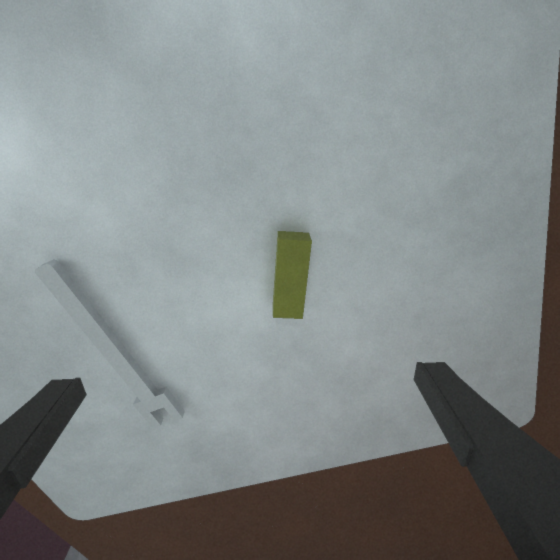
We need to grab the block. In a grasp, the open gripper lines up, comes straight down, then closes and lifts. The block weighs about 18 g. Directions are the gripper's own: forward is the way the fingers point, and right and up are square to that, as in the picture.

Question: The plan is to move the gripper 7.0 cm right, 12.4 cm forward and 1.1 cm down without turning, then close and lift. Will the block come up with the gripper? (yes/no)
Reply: no
